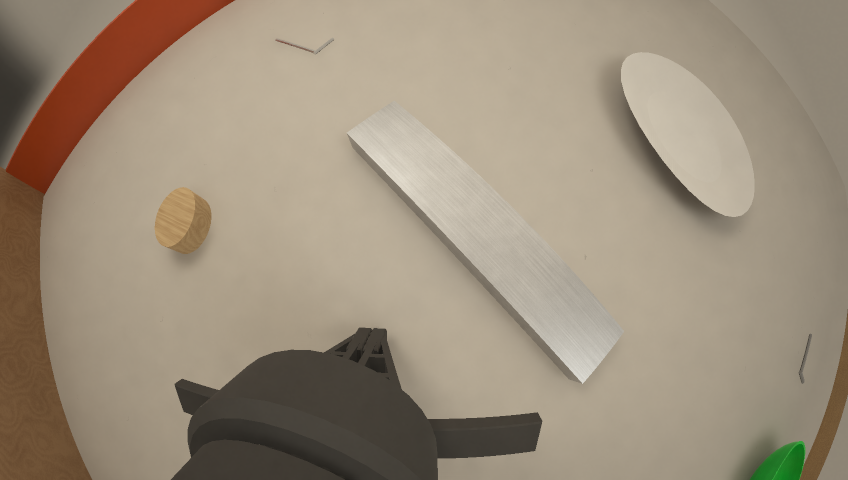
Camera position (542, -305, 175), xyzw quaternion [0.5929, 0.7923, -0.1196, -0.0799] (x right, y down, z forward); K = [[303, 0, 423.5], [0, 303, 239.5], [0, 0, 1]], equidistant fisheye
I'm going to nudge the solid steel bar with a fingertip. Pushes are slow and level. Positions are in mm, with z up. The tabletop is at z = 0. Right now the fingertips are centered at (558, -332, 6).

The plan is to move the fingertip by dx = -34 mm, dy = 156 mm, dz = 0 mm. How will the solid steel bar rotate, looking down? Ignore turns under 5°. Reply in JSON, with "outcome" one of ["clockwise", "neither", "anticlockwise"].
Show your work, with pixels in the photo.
The push goes from (373, 340) to (629, 343).
In the photo, it goes mostly right.
The center of mass is at (482, 230).
The push's line passes below the center of mass.
Pushing right, below the center of mass, turns it counterclockwise.
Answer: {"outcome": "anticlockwise"}

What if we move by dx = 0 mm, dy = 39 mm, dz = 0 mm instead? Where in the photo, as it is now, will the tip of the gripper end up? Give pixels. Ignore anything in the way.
(440, 360)

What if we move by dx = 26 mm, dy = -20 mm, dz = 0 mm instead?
(328, 370)
